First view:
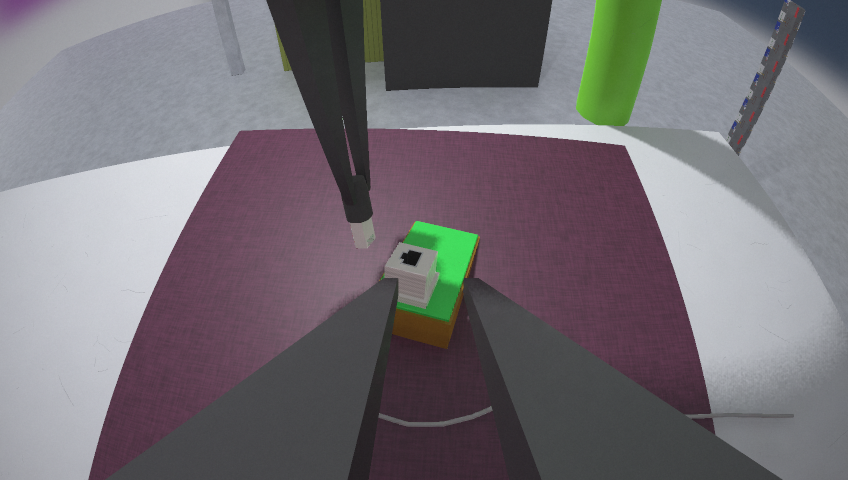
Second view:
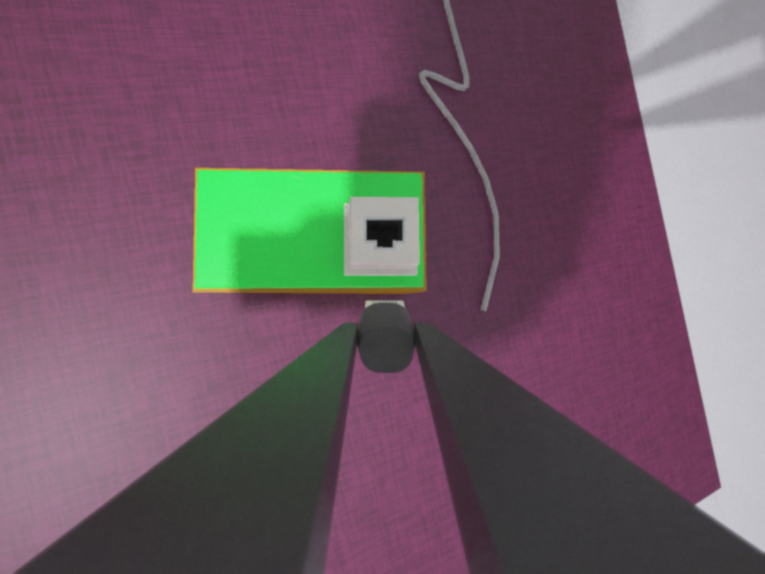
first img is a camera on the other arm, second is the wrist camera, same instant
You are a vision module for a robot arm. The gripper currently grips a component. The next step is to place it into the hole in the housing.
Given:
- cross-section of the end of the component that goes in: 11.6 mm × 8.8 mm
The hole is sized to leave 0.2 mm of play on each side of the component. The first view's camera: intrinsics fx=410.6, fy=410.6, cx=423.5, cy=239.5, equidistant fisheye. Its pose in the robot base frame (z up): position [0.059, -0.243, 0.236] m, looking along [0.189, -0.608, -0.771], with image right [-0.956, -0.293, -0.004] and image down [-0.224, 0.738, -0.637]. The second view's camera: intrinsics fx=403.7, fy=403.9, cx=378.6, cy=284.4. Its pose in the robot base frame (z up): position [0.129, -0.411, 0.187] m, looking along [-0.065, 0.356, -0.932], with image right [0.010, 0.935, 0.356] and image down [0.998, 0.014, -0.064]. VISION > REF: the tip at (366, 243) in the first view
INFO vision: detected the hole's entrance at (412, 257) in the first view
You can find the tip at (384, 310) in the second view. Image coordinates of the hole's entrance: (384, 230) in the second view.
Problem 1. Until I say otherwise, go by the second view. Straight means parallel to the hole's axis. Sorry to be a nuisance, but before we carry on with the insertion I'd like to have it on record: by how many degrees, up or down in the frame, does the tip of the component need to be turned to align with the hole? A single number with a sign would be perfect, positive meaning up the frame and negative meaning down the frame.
-15°
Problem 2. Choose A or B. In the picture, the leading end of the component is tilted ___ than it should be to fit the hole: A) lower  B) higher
B
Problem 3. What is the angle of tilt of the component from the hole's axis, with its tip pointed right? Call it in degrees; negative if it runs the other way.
4
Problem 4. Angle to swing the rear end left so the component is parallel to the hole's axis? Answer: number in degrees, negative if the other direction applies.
-4
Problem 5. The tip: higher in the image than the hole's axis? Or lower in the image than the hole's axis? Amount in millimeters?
Lower, 26.1 mm
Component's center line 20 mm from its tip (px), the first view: (358, 208)
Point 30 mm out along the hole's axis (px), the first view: (416, 207)
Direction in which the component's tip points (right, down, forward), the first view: [0.14, 0.89, 0.44]
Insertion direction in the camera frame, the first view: [-0.08, 0.82, 0.57]
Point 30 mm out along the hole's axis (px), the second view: (395, 206)
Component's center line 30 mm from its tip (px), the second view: (386, 341)
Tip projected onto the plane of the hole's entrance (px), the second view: (384, 310)
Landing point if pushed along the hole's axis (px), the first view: (366, 246)
